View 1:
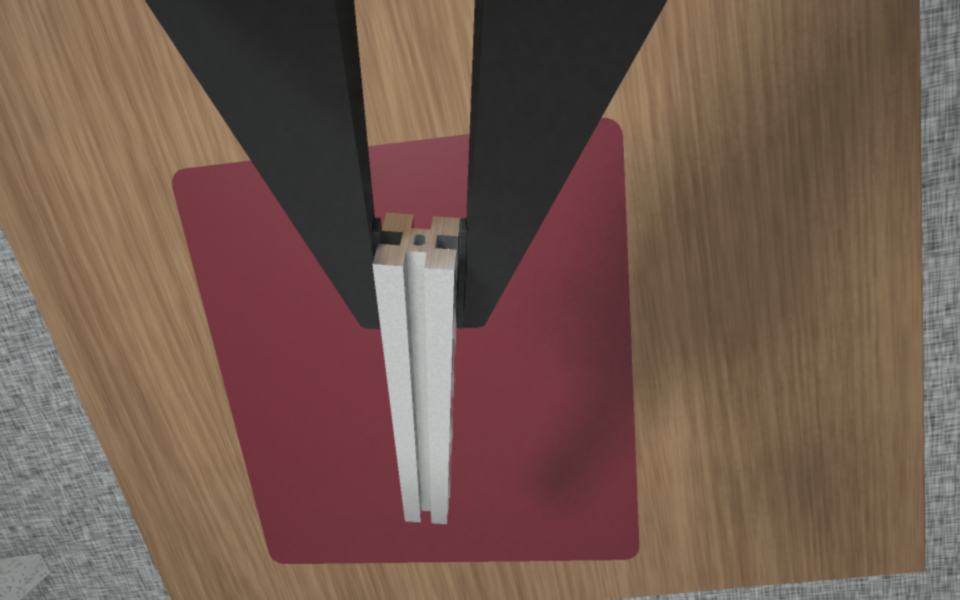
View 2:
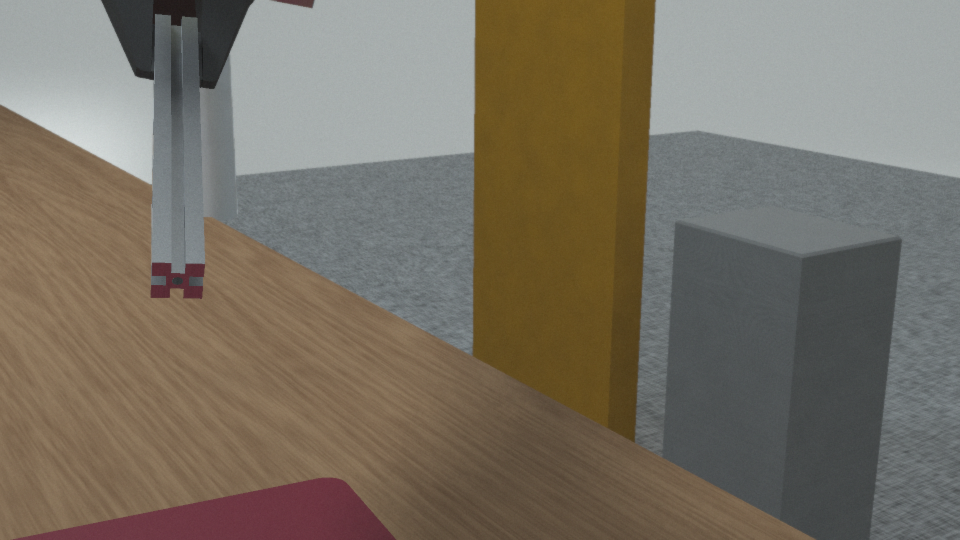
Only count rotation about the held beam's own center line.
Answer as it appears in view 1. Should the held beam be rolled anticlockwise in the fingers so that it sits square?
Yes
